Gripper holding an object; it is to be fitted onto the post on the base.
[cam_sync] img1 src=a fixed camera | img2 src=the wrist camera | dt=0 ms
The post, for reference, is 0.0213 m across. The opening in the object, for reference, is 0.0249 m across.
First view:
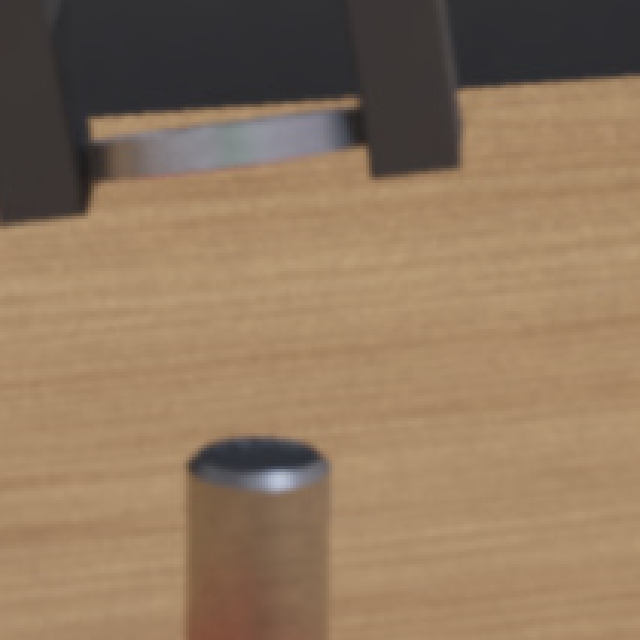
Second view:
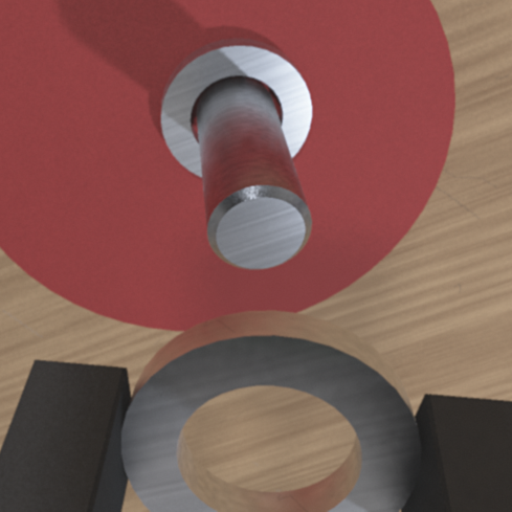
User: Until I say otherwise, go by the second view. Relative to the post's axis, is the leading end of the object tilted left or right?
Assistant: Right
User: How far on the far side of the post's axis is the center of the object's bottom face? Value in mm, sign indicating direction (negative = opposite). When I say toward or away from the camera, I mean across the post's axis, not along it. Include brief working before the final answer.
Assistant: The second view: leading end at (268, 428), post at (260, 234)
The first view: leading end at (230, 164), post at (258, 454)
Let g be the gap along the axis, d the offset away from the second view's camera, and s the offset to the right in the second view
s ≈ -4.5 mm
In the second view it looks 27.4 mm out along the axis: 0.62 g + 0.78 d + 0.02 s = 27.4
In the first view it looks 40.9 mm out along the axis: 0.95 g - 0.31 d + 0.04 s = 40.9
Solving: g = 43.5 mm, d = 0.7 mm
Answer: 0.7
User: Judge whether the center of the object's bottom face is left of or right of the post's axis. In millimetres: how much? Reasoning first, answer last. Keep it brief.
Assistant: Leading end at (268, 428), post at (260, 234)
Gap along the axis ≈ 43.5 mm
Pushed straight on, it lands at (239, 241)
Its miss has a component of 22.7 px left
Scale that way ≈ 5.0 px/mm
Offset = 22.7 / 5.0 = 4.5 mm
Answer: Left, 4.5 mm
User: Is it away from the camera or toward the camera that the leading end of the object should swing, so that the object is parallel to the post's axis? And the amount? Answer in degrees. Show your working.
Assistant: If it were straight, the object would be seen about 56° from end-on
It's seen about 43° from end-on
Its rear end leans 56 - 43 = 13° toward the camera, so its leading end points away from the camera
Answer: Toward, 13°
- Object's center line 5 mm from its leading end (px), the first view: (225, 129)
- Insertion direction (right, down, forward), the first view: [-0.02, 0.95, 0.31]
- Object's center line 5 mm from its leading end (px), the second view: (268, 455)
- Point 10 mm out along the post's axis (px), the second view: (267, 267)
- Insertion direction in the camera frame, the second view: [-0.08, -0.60, 0.80]
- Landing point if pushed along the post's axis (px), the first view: (228, 457)
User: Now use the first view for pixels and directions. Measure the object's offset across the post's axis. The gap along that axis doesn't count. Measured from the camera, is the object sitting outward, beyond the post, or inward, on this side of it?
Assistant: Inward
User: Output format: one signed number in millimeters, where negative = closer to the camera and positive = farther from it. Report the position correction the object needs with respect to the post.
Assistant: 1.3
